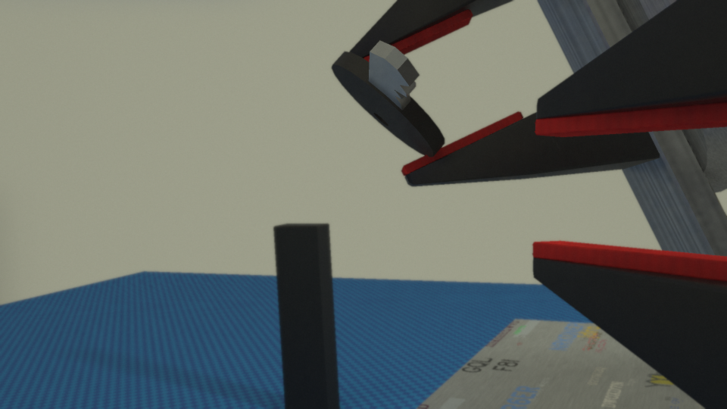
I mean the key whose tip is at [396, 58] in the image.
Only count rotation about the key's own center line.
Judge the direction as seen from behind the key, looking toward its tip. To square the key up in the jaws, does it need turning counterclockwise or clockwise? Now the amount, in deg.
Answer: Counterclockwise, 23°

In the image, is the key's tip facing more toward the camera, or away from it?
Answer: Toward

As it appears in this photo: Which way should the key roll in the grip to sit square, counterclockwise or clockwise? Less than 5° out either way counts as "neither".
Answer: Clockwise

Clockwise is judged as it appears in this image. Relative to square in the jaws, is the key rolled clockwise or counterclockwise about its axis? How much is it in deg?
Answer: Counterclockwise, 23°

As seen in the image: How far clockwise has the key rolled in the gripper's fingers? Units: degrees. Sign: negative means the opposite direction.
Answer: -23
